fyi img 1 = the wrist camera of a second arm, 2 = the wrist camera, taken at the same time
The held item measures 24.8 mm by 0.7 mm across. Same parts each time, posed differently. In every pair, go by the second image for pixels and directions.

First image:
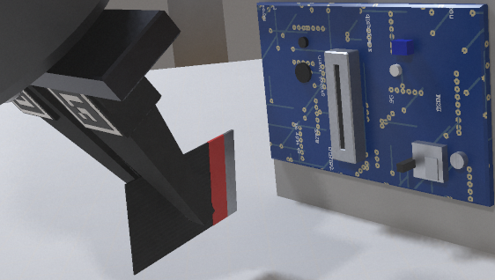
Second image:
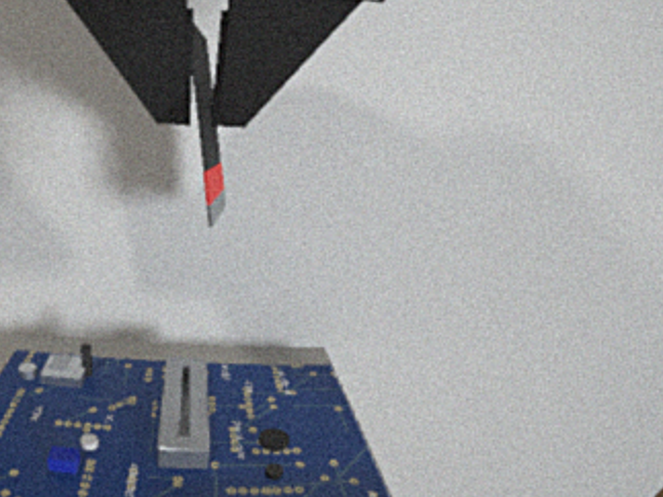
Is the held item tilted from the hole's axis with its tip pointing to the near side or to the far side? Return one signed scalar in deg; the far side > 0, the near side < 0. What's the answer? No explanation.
-5
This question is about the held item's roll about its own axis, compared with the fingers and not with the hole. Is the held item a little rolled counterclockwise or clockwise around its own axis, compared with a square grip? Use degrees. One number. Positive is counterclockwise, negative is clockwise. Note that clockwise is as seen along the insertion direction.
-10
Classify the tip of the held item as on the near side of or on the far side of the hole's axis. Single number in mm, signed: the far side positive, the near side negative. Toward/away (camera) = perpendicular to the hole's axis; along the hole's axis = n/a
10
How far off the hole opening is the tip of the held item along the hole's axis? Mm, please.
38 mm

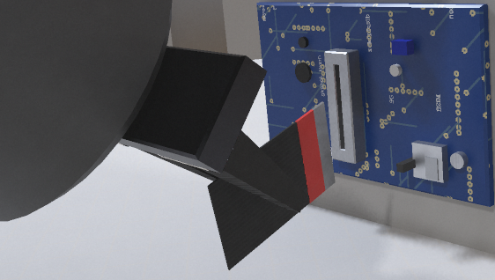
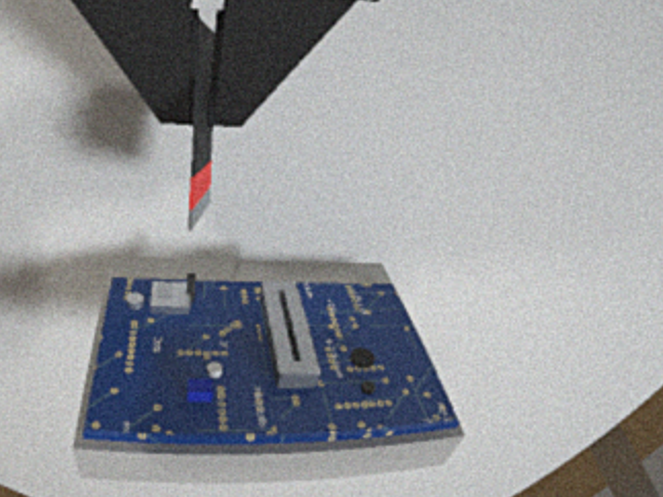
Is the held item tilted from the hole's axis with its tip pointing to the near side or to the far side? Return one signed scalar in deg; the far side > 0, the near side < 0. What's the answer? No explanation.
-16
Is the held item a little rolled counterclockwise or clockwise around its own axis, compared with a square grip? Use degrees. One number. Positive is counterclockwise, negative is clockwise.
-10
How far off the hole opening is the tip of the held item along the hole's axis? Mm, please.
30 mm

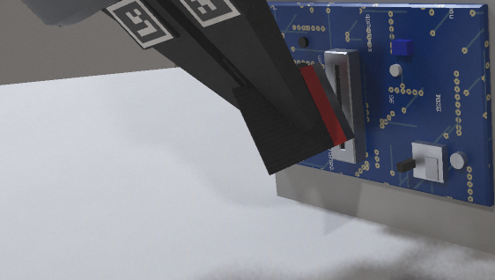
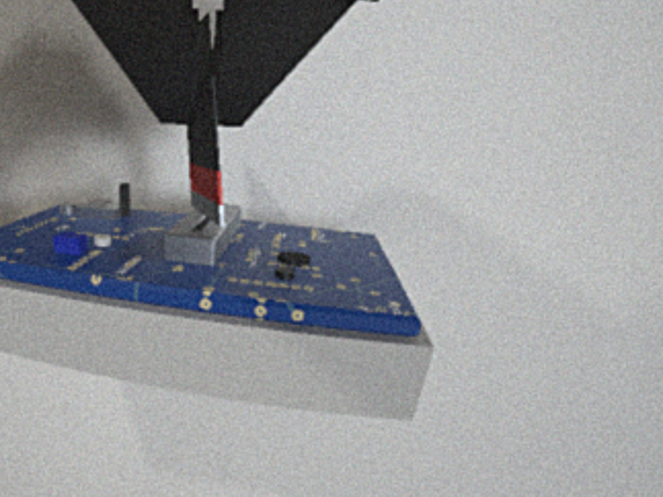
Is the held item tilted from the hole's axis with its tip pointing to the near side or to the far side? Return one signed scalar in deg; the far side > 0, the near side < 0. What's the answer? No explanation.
-1
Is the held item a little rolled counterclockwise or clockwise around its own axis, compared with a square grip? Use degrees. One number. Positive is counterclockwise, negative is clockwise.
13
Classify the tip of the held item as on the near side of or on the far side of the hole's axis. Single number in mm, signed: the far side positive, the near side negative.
-3
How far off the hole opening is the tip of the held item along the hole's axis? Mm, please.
1 mm
